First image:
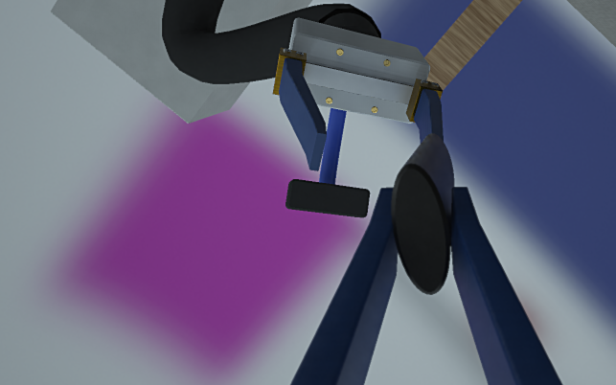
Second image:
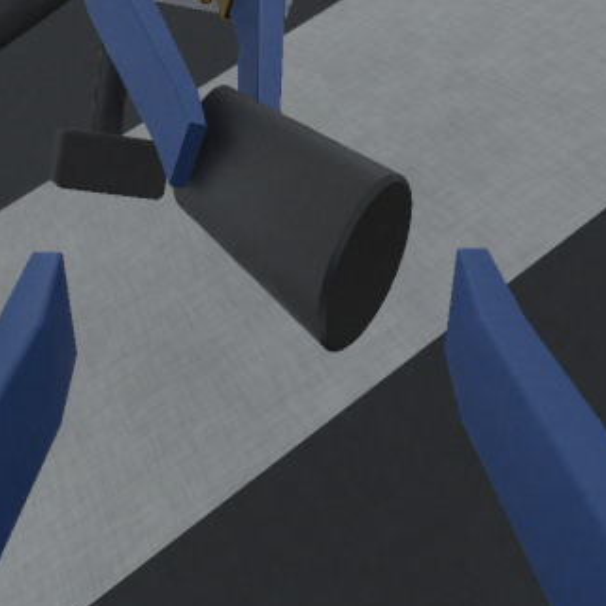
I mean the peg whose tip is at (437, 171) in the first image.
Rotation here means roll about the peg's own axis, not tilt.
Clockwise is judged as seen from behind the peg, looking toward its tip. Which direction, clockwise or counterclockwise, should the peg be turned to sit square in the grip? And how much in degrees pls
Clockwise, 9°
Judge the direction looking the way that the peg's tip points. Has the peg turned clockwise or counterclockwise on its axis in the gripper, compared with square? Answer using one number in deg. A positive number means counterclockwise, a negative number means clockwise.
9
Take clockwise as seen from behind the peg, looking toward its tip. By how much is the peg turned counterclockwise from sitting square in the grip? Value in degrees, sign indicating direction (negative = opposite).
9
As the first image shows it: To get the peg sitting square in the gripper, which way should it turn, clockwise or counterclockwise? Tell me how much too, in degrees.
Clockwise, 9°
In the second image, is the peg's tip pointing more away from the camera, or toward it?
Toward
